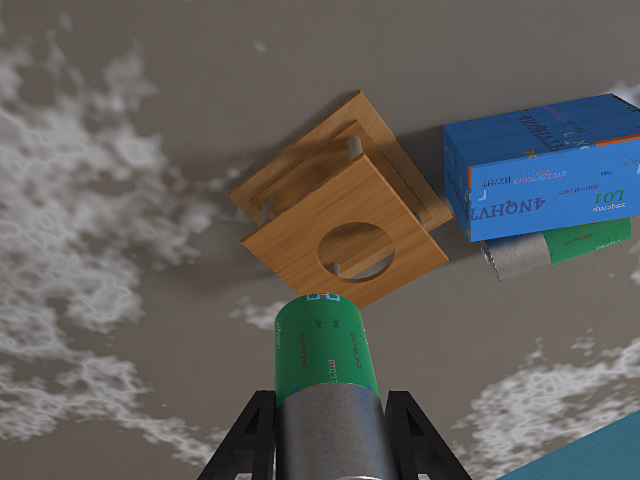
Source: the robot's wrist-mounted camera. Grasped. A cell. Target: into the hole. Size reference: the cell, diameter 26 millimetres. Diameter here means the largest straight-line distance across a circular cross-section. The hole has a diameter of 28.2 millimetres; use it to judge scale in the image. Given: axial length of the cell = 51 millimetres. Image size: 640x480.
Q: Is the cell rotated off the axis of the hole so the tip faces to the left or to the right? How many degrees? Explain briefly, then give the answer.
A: Tip at (318, 323)
30 mm back along its center line: (329, 417)
If it were straight, that would be at (318, 417)
The difference has a component of 11.0 px to the right
At about 4.15 px/mm, that's 11.0 / 4.15 = 2.7 mm
Its back end leans asin(2.7 / 30) = 5° that way, so its tip points to the left
Final answer: 5° left

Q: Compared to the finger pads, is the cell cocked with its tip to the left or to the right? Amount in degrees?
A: 5° left

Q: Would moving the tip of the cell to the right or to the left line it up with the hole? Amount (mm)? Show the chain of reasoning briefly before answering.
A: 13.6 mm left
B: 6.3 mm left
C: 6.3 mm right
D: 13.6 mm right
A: Tip at (318, 323), hole at (355, 254)
Gap along the axis ≈ 33.7 mm
Pushed straight in, it lands at (318, 253)
Its miss has a component of 37.6 px to the left
Scale that way ≈ 2.77 px/mm
Offset = 37.6 / 2.77 = 13.6 mm
Final answer: D

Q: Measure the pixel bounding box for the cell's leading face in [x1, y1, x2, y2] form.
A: [274, 291, 361, 351]

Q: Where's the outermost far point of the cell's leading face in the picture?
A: (321, 351)

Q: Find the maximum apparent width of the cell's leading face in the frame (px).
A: 87

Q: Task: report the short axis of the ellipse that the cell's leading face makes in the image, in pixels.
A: 59

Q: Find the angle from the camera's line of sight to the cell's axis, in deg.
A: 48
